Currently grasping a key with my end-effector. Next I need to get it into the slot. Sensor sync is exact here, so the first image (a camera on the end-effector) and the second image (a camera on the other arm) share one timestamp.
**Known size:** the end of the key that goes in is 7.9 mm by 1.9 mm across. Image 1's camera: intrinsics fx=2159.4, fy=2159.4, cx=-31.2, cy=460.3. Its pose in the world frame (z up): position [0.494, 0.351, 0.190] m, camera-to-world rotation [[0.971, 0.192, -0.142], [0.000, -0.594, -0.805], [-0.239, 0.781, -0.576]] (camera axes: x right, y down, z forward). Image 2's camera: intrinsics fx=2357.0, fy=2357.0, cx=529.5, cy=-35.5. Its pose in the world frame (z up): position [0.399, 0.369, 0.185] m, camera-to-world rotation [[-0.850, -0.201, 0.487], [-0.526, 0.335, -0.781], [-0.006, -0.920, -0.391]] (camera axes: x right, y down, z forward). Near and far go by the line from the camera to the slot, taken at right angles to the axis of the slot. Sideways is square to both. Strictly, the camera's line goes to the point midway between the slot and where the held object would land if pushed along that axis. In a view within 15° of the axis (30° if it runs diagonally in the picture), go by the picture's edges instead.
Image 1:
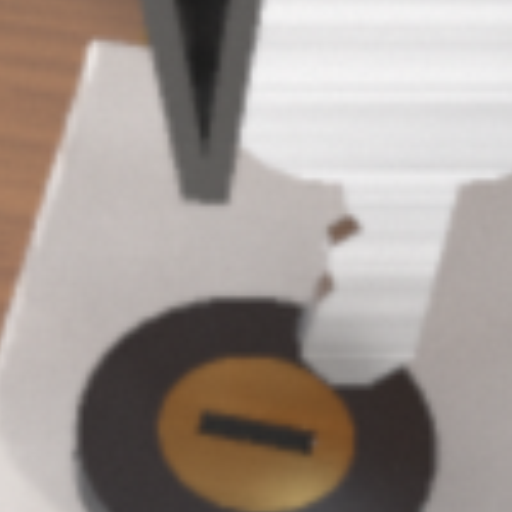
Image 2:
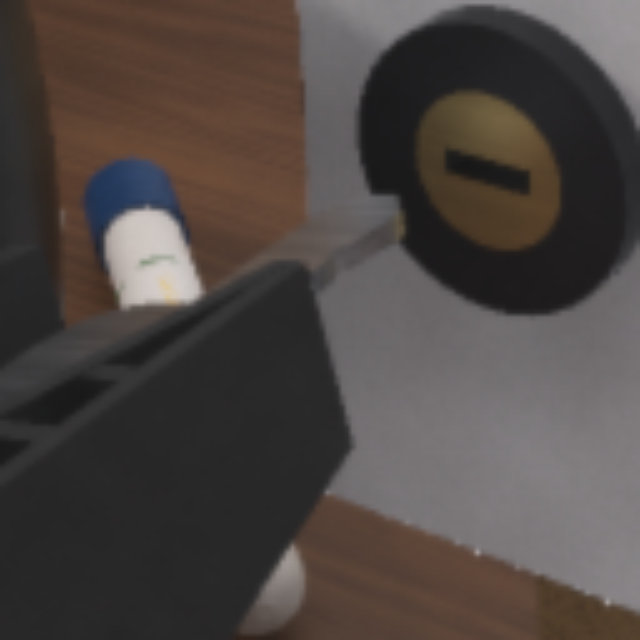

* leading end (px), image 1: (347, 374)
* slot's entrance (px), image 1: (256, 432)
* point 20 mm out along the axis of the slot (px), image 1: (289, 244)
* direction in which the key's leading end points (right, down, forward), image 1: [0.00, 0.59, 0.80]
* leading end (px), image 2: (388, 205)
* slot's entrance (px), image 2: (487, 171)
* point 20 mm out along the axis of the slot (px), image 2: (342, 280)
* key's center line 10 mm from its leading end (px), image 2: (313, 258)
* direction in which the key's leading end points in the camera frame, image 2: [0.53, -0.34, 0.78]
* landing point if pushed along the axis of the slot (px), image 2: (432, 173)
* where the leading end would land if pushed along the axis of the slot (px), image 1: (335, 429)
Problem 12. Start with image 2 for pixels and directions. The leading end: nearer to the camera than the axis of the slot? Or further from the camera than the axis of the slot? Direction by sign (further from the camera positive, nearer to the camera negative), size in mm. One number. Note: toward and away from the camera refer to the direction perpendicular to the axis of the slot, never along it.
5.1
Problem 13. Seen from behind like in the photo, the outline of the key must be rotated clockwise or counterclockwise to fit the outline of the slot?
clockwise
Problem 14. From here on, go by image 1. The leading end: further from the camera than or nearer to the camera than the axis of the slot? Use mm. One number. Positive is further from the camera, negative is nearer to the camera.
1.7
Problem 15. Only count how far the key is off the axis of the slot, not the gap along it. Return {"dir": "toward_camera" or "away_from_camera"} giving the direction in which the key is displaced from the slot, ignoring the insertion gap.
{"dir": "away_from_camera"}
